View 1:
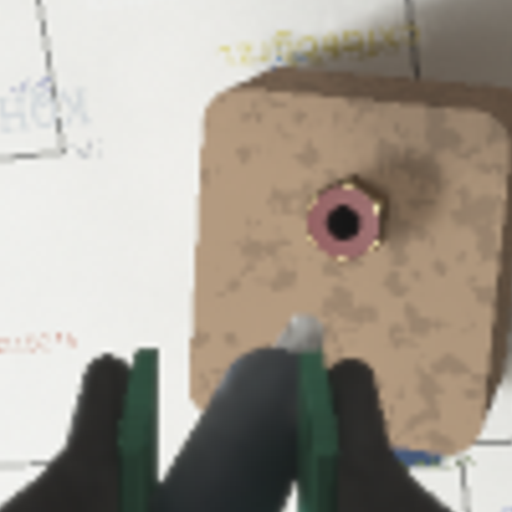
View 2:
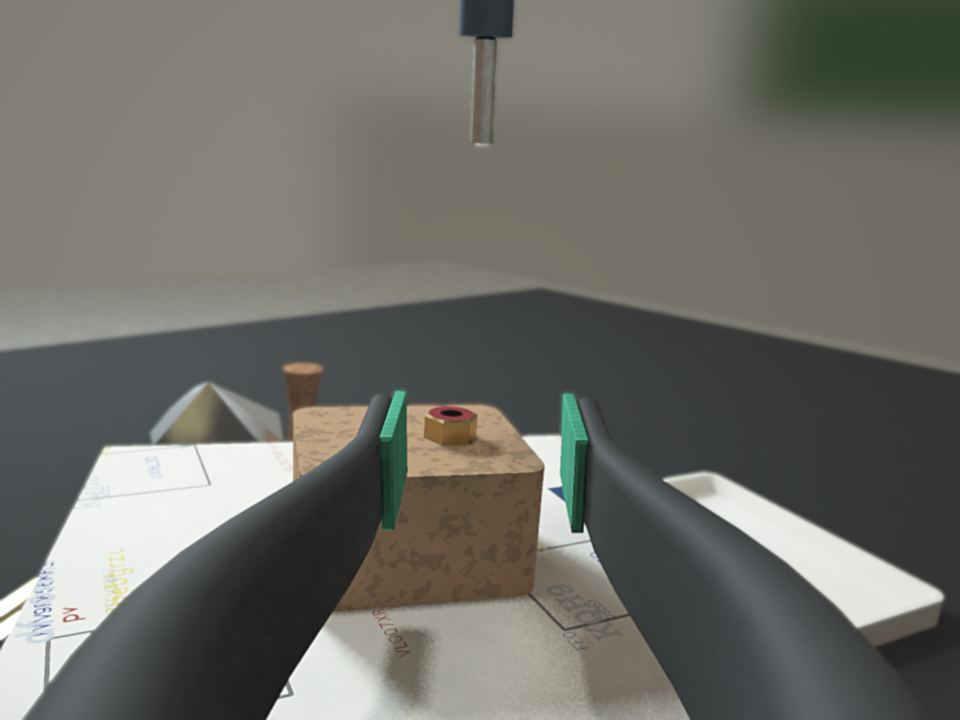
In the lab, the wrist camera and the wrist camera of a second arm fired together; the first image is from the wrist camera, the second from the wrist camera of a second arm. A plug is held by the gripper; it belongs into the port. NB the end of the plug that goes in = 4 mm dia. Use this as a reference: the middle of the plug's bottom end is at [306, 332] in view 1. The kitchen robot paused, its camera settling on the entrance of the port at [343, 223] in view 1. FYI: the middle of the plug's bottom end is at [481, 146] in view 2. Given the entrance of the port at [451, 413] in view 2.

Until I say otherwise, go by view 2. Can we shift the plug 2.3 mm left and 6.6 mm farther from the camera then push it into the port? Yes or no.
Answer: No. Tilt the plug's back end 4° farther from the camera, pivoting on its tip. Then make that move, and push it straight in.
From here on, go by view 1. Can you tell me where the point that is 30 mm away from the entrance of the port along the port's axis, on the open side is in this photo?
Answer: [288, 277]
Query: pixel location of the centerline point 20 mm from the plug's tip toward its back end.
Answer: [269, 405]
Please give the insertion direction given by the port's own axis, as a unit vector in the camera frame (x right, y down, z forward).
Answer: [0.27, -0.23, 0.94]
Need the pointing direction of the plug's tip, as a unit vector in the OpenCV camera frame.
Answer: [0.20, -0.28, 0.94]
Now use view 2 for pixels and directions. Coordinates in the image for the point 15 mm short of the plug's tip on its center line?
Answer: [485, 55]
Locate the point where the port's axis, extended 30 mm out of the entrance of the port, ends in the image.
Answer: [461, 264]
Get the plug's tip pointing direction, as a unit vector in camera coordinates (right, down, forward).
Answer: [-0.04, 0.95, 0.32]
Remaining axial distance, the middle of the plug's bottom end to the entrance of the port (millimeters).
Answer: 52.1 mm
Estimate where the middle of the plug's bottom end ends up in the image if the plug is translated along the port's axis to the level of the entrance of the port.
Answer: [462, 424]
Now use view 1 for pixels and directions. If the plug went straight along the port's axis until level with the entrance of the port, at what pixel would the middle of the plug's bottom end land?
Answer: [398, 224]
